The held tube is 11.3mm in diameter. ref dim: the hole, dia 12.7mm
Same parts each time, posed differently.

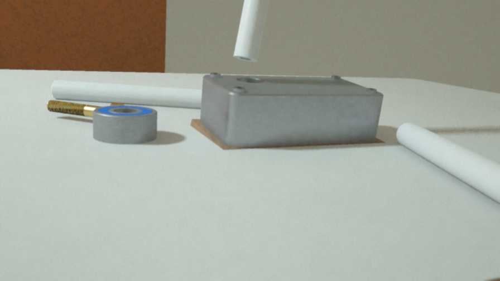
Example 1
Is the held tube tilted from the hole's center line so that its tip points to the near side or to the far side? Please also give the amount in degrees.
near side, 17°

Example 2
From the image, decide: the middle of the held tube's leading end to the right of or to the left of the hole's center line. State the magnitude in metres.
left, 0.003 m

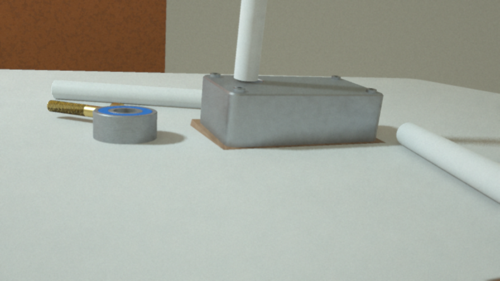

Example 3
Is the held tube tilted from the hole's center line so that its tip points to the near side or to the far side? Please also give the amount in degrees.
far side, 2°

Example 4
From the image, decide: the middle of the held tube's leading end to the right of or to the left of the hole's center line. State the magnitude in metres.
left, 0.002 m

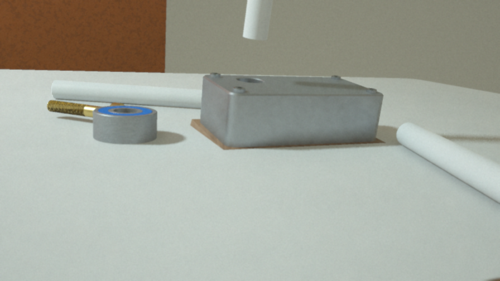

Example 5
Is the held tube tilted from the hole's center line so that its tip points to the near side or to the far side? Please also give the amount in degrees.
far side, 2°

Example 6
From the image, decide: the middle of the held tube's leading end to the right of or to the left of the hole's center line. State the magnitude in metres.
0.000 m

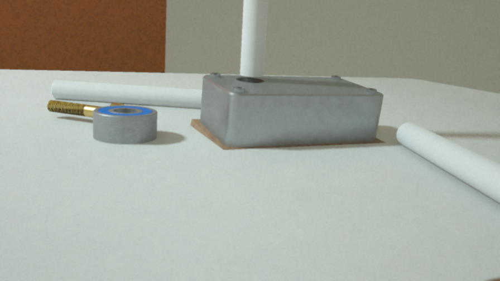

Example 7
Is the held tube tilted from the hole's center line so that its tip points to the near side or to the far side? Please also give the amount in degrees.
near side, 3°

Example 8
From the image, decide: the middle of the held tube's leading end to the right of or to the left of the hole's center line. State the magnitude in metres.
right, 0.001 m

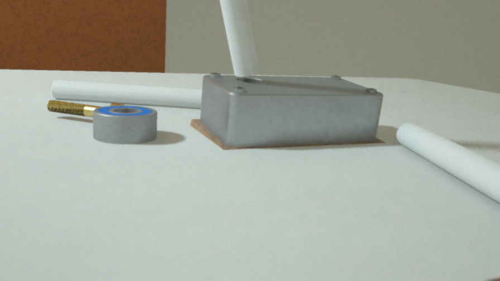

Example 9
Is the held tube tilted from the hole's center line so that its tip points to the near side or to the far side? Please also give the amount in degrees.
far side, 11°

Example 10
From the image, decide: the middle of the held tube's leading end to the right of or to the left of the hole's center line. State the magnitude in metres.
left, 0.002 m

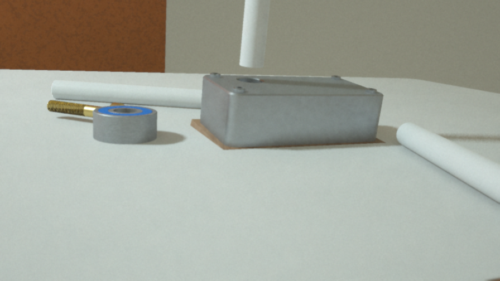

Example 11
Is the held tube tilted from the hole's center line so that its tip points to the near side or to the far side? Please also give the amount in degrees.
0°

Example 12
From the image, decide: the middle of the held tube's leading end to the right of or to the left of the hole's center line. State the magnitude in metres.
0.000 m

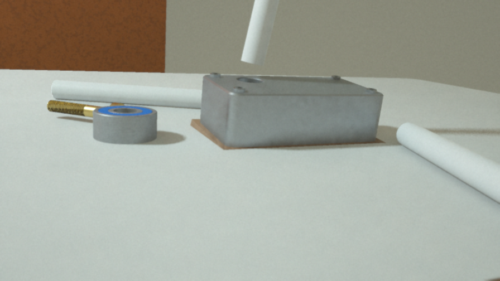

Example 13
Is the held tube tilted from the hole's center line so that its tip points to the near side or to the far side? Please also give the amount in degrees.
near side, 6°

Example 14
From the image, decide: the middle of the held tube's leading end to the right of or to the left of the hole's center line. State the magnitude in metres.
0.000 m

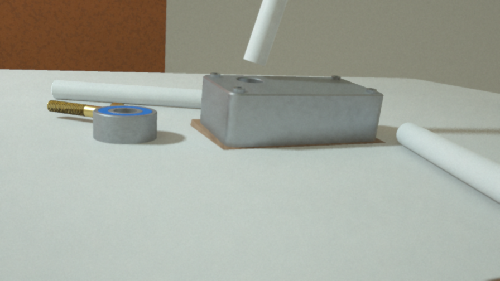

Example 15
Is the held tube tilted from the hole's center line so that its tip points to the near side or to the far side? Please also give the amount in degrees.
near side, 8°

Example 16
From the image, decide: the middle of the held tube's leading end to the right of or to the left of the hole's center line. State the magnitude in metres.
right, 0.001 m
